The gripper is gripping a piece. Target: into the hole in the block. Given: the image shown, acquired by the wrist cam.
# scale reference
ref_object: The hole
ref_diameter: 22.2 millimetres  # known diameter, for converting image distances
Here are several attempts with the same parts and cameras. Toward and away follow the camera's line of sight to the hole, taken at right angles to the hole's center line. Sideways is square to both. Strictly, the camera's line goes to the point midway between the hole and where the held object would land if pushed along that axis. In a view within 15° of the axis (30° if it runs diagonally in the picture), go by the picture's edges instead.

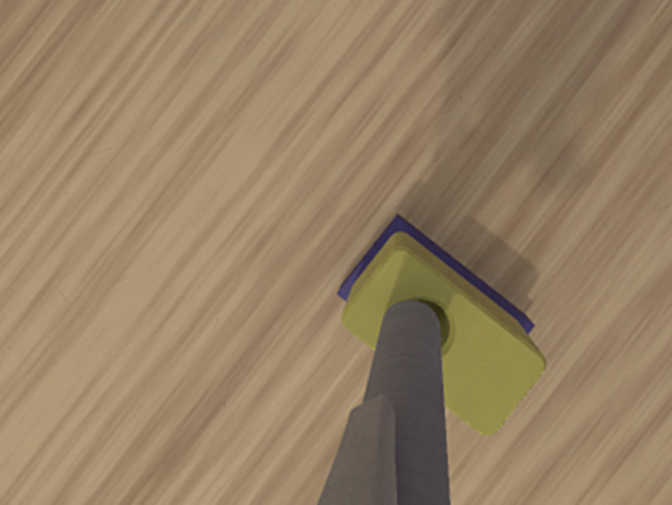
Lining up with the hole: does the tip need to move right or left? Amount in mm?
4.3 mm right
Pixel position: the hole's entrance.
[422, 330]
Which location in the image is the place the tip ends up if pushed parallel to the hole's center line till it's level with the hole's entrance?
[410, 322]

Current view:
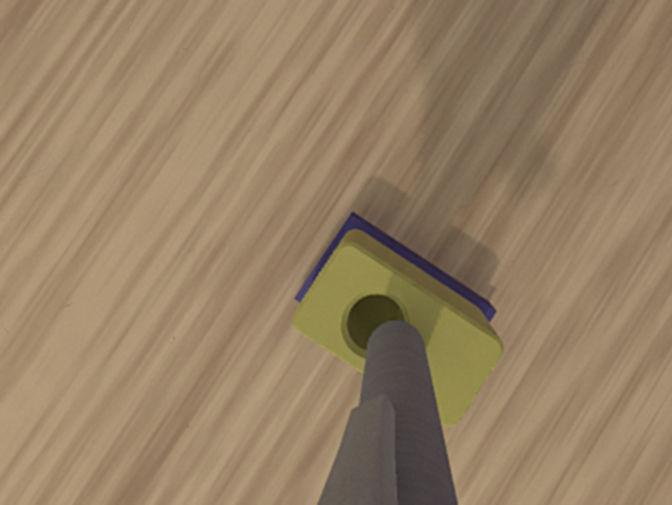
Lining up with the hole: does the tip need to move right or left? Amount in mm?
7.7 mm left
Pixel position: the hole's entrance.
[375, 325]
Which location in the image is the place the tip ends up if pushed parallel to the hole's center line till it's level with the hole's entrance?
[395, 347]

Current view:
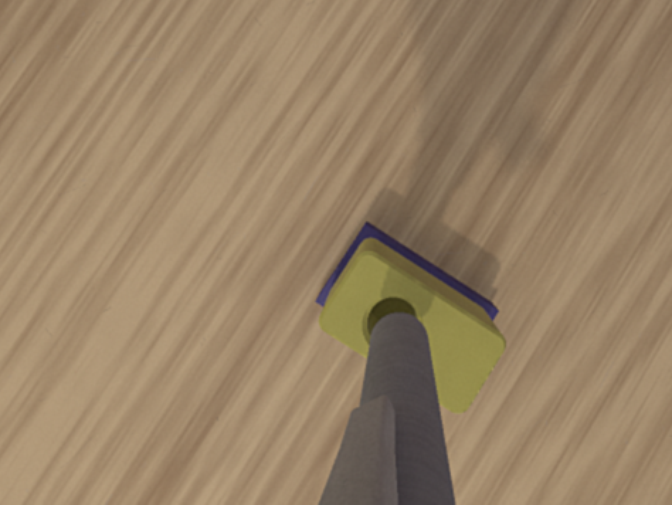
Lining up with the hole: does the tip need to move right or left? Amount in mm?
2.0 mm left
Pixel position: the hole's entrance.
[392, 324]
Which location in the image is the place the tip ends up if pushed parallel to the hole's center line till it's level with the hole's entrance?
[397, 321]

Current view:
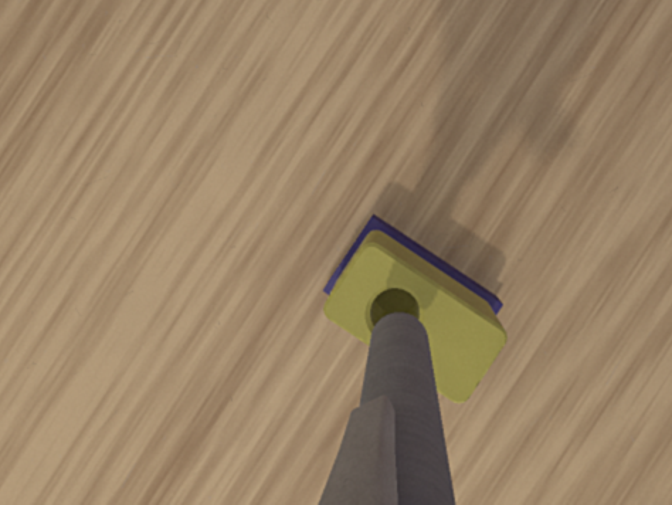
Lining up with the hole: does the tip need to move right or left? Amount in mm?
2.0 mm left
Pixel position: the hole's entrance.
[394, 315]
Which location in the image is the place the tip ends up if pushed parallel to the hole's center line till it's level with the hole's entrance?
[399, 316]

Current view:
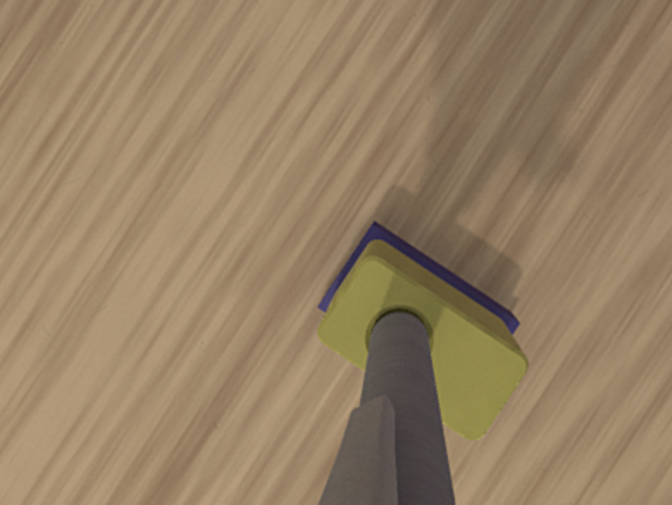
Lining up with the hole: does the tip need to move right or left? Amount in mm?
0.0 mm
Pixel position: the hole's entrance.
[399, 339]
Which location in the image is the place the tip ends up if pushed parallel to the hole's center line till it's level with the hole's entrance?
[399, 339]

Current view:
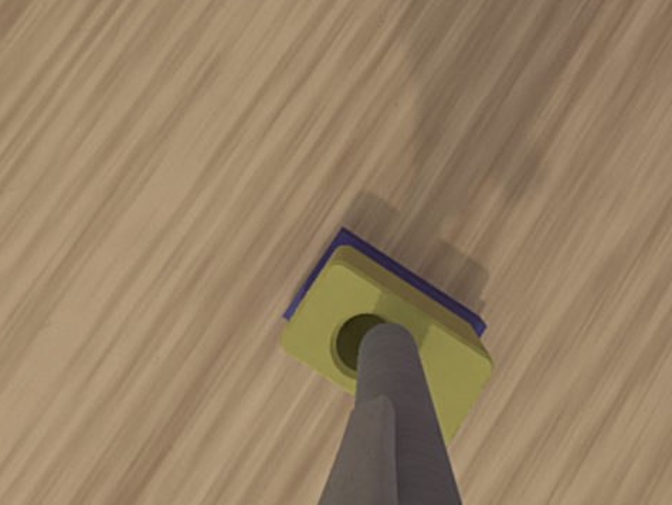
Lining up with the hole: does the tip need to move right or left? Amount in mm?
8.6 mm left
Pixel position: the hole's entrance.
[365, 345]
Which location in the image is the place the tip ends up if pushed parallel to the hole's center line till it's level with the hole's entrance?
[388, 351]

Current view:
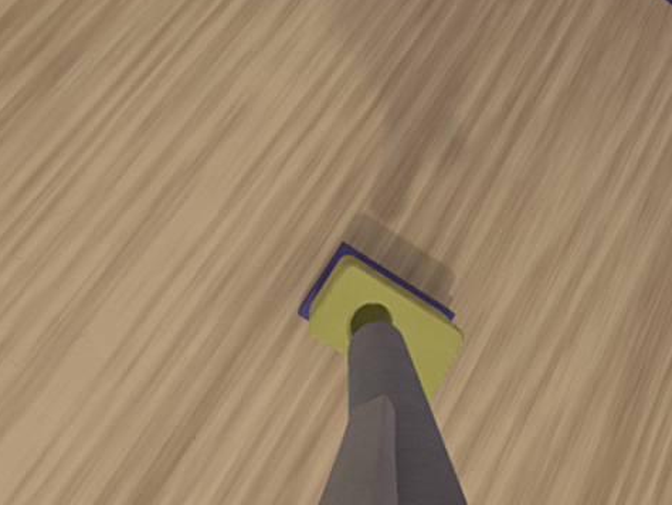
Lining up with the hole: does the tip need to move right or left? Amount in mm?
1.8 mm right
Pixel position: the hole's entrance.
[372, 326]
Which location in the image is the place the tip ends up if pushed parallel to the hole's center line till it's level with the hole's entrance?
[362, 312]

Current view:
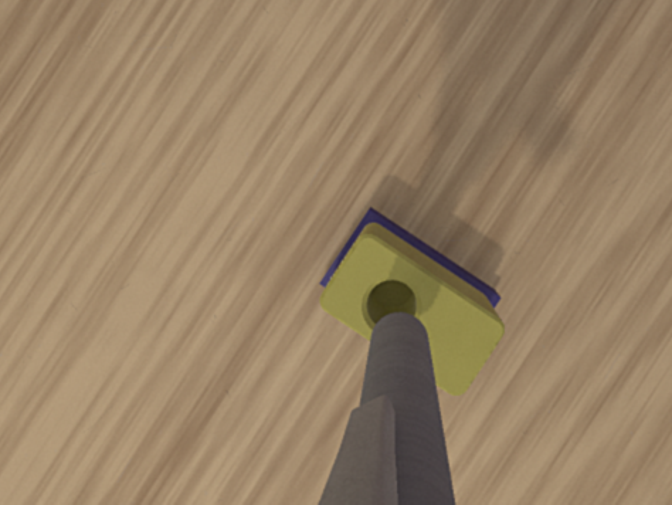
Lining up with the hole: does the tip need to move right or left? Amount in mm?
3.6 mm left
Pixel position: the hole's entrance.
[391, 306]
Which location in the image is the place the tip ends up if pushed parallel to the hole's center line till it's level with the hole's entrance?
[399, 317]
